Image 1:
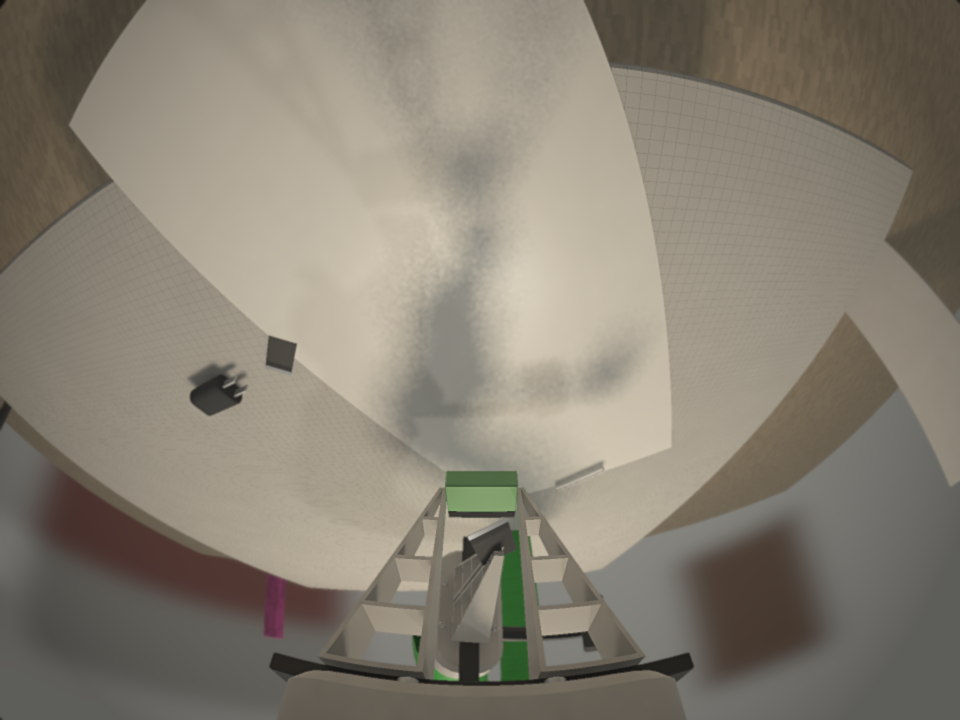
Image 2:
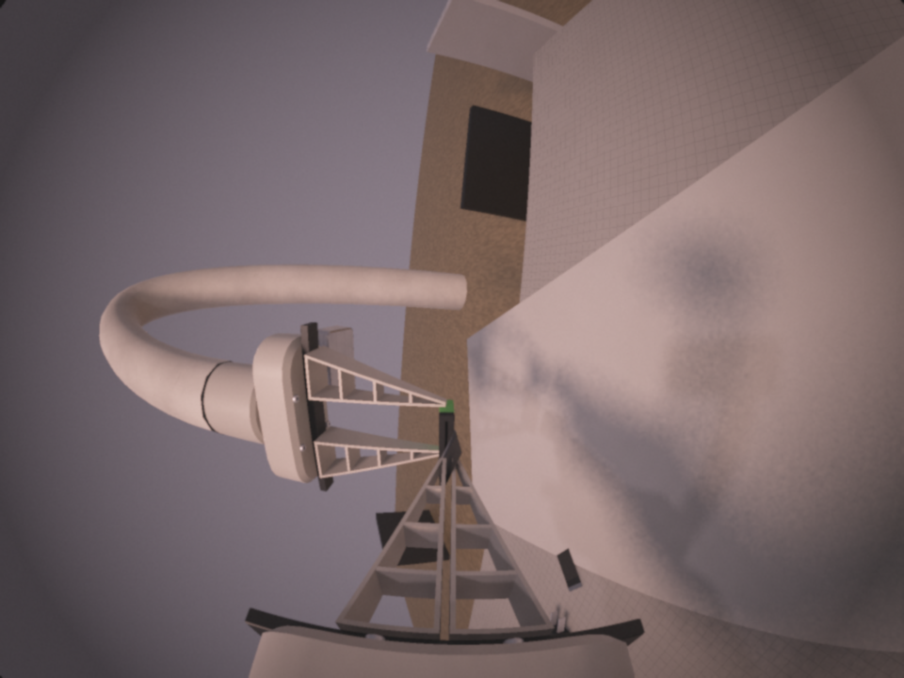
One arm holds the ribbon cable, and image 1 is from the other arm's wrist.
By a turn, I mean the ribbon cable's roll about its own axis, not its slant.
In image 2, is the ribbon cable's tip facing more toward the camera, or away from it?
Away

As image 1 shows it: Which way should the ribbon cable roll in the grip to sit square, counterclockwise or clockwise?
Clockwise
